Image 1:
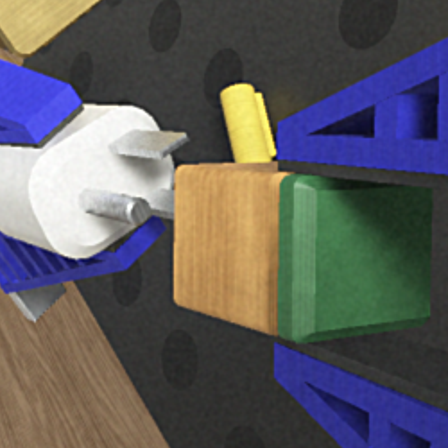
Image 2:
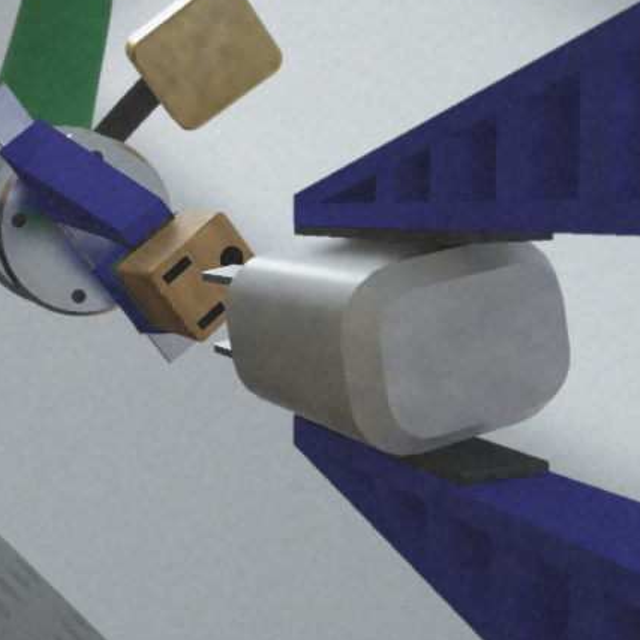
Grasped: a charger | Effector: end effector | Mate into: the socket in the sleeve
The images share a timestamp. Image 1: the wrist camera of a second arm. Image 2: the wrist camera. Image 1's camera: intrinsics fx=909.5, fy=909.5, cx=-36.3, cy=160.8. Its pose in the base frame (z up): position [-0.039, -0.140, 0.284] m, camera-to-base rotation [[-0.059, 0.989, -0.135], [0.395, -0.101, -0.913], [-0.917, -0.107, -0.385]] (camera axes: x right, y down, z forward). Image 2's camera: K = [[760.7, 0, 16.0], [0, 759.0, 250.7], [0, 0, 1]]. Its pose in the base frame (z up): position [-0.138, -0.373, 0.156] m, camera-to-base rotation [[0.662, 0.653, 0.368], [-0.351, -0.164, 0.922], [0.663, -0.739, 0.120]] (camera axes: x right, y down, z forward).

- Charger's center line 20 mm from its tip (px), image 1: (104, 182)
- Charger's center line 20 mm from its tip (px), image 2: (320, 316)
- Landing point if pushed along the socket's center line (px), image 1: (273, 208)
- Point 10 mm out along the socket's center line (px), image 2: (237, 281)
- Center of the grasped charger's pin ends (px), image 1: (166, 194)
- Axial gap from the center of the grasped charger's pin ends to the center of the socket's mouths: 25.3 mm
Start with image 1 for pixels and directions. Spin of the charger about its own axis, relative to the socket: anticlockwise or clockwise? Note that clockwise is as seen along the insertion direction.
Clockwise
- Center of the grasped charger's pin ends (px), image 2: (249, 301)
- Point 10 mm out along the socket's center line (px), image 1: (191, 223)
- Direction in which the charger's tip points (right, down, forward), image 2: [-0.23, -0.04, 0.97]
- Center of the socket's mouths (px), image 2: (211, 277)
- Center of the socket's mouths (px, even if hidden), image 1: (236, 231)
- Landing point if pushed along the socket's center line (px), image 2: (181, 287)
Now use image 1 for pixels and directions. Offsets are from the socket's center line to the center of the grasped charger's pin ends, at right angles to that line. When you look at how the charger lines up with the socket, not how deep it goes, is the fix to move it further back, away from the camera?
No
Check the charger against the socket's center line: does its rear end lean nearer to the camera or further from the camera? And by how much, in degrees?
1° further
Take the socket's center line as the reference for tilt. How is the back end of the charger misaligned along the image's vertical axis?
Tilted up
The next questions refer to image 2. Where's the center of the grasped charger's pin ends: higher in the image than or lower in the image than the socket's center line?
Lower
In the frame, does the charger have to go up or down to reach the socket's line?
It has to go up in the frame.
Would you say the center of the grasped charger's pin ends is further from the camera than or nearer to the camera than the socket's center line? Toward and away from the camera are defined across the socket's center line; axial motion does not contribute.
Nearer
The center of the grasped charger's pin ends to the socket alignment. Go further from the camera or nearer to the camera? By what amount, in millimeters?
6.4 mm further
